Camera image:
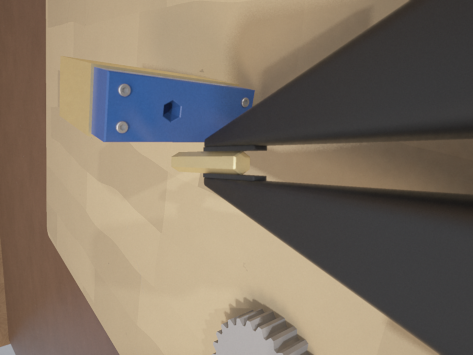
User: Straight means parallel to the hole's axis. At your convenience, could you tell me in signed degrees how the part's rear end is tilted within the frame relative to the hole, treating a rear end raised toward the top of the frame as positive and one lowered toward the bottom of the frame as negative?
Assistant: +15°

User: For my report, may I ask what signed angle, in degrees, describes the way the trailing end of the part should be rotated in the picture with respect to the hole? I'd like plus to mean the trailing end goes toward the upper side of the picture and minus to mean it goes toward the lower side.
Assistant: -15°

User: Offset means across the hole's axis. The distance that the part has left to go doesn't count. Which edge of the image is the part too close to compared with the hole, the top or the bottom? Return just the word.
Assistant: bottom

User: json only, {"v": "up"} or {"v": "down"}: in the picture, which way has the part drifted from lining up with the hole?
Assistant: {"v": "down"}

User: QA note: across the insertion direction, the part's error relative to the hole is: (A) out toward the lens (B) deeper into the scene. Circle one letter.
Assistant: B

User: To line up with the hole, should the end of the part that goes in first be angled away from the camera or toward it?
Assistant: toward

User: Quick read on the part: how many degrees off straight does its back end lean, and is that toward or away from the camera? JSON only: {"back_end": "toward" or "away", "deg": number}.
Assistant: {"back_end": "toward", "deg": 6}
